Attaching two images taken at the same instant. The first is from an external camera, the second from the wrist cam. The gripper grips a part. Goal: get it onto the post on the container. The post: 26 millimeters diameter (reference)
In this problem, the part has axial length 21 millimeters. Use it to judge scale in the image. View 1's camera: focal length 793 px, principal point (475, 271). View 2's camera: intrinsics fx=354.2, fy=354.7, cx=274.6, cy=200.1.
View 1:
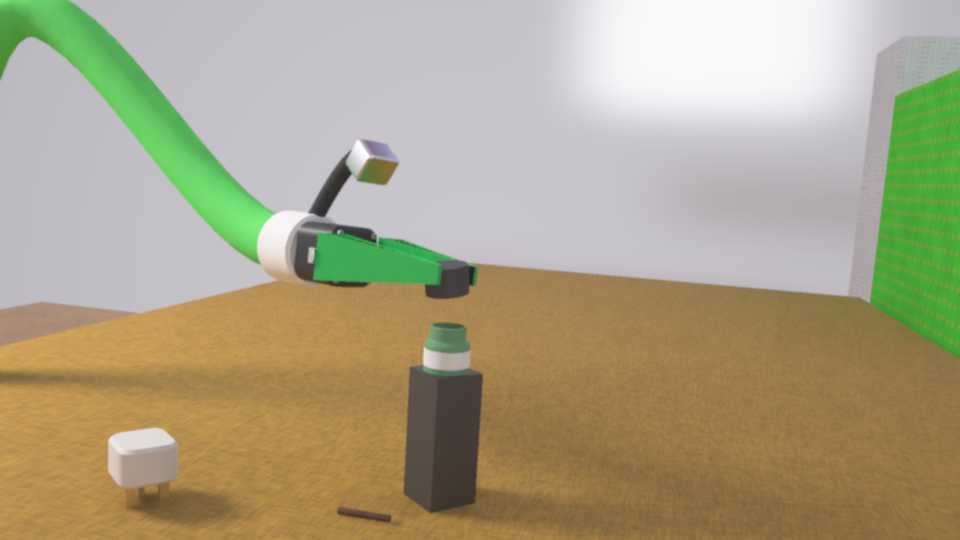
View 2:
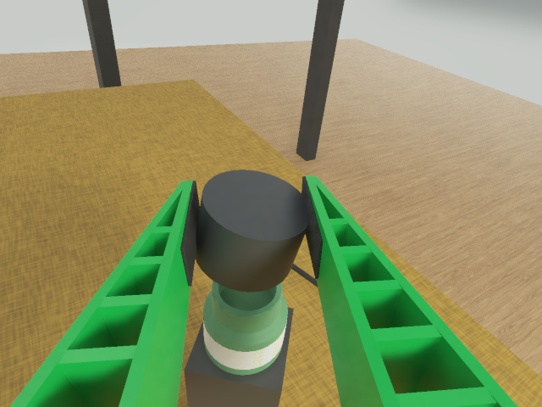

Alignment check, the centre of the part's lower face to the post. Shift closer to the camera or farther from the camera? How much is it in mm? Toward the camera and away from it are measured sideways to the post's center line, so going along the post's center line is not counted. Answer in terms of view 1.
Closer, 5.1 mm
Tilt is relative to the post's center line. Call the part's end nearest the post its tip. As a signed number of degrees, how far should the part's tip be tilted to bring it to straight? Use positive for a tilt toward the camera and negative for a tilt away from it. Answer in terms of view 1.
+6°
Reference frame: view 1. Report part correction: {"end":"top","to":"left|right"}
{"end":"top","to":"right"}
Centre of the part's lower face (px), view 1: (447, 293)
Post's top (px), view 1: (448, 325)
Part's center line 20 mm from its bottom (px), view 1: (445, 265)
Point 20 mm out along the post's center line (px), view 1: (450, 297)
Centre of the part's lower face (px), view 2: (243, 252)
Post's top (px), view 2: (247, 286)
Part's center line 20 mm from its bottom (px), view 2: (257, 203)
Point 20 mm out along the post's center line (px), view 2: (250, 246)
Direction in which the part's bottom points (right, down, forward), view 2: [-0.24, 0.78, 0.58]
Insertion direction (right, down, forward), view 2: [-0.09, 0.80, 0.59]
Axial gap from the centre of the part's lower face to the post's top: 22.2 mm
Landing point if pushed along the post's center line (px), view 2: (241, 297)
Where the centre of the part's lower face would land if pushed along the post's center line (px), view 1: (445, 324)
